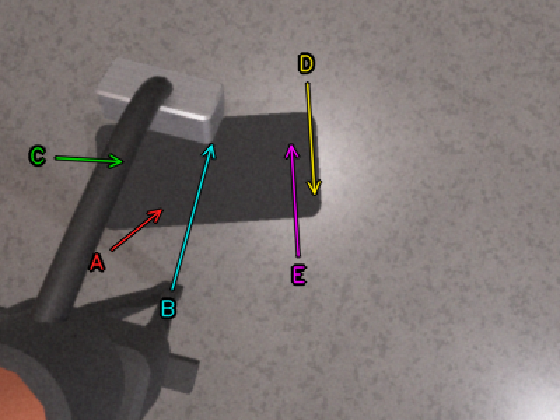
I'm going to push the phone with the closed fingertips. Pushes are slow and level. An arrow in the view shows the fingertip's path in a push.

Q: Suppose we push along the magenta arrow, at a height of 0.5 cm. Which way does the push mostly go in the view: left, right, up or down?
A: up

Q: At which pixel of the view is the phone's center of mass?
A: [209, 170]

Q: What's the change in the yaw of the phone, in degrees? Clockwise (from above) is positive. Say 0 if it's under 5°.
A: -30
